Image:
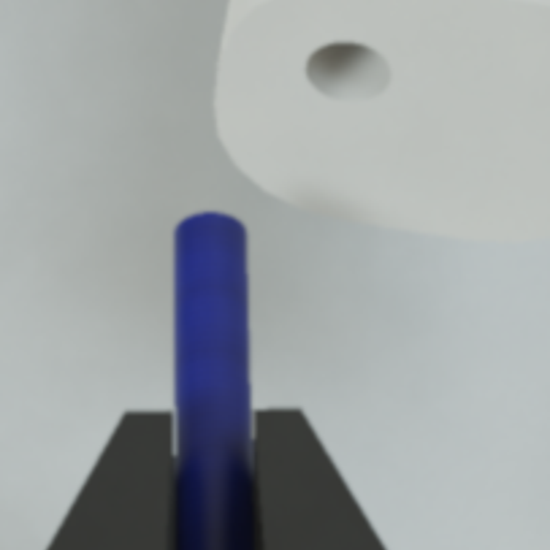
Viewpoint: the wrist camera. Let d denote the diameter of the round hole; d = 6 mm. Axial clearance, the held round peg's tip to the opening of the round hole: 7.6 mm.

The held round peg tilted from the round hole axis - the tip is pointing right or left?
left

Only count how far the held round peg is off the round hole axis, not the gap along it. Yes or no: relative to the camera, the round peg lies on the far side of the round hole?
Yes

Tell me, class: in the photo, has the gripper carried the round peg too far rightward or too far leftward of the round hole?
It has carried it too far leftward.

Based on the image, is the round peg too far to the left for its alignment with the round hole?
Yes

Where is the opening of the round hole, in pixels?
(348, 72)

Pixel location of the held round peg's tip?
(210, 234)

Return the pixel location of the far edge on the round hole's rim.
(342, 101)

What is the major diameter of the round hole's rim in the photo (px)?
86 px

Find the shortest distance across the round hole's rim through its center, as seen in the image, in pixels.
59 px

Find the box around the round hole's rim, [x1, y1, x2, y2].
[305, 41, 391, 101]

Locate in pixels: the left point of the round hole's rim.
(305, 65)

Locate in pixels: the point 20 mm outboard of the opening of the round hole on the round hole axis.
(315, 303)

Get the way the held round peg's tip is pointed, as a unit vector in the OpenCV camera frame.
[-0.02, -0.88, 0.47]

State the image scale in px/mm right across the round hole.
14.4

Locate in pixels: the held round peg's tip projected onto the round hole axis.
(336, 156)

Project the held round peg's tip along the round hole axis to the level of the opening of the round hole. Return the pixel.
(224, 153)

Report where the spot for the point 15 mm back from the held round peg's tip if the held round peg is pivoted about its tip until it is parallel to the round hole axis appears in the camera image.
(180, 407)
